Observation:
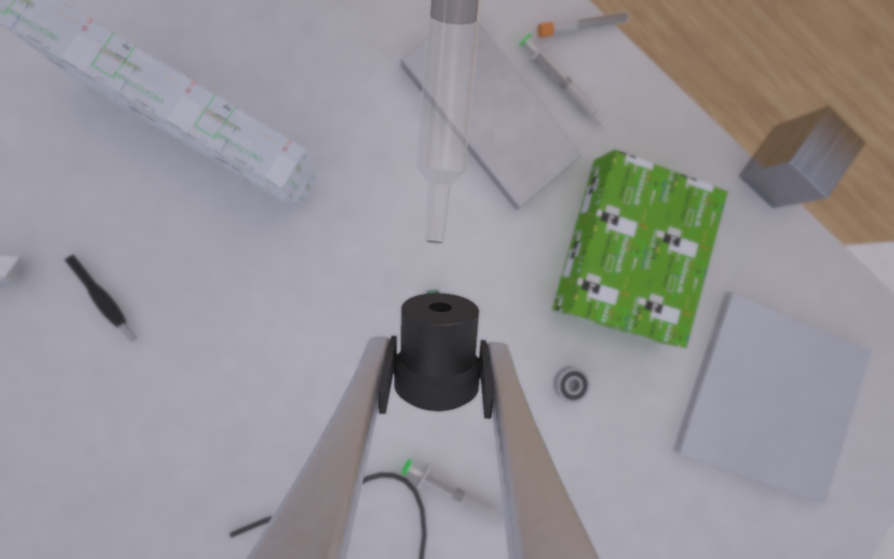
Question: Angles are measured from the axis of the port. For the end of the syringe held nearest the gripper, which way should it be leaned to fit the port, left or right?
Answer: left
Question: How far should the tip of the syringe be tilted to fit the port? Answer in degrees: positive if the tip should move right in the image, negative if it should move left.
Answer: +2°
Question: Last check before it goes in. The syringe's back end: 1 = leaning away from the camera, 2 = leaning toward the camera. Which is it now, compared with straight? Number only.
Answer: 1
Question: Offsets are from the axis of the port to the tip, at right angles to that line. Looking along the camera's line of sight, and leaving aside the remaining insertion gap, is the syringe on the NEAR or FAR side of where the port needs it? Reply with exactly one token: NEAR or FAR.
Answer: NEAR
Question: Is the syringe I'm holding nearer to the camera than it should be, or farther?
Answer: It's nearer than it should be.
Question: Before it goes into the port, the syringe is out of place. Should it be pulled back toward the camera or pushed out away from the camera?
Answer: Pushed out
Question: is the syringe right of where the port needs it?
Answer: no
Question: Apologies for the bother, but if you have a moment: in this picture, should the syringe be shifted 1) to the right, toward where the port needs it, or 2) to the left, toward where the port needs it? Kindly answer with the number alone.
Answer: 1
